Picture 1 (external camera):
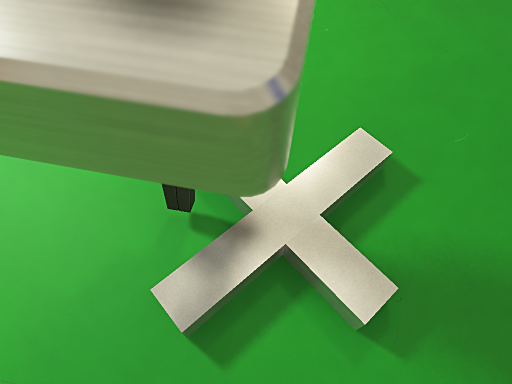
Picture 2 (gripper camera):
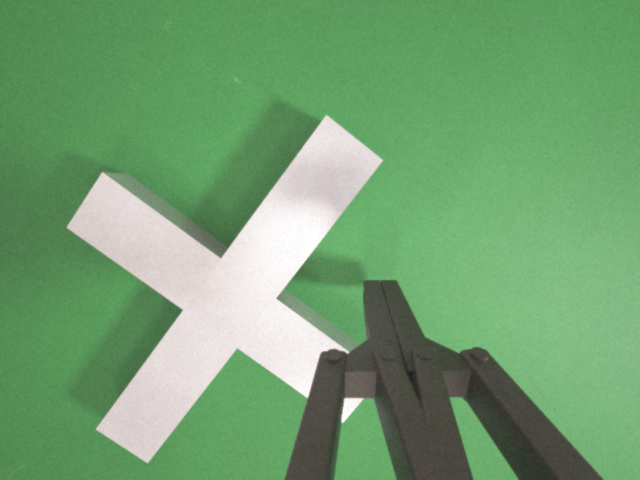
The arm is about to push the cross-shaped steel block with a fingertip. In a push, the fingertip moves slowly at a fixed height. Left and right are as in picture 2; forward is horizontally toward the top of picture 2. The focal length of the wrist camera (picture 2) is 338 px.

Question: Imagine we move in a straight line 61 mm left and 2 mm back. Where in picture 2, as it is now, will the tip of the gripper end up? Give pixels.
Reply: [231, 294]

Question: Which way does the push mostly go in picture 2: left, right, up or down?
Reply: left

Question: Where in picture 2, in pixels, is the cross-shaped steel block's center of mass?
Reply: [234, 297]

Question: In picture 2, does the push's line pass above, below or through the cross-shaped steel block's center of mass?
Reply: Through it

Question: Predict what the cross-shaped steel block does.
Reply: It slides along with almost no turn.

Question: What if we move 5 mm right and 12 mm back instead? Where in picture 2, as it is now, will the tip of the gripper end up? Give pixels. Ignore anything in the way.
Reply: [390, 318]

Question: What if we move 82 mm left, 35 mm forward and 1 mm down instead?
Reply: [174, 204]

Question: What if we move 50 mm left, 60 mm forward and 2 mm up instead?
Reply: [252, 138]
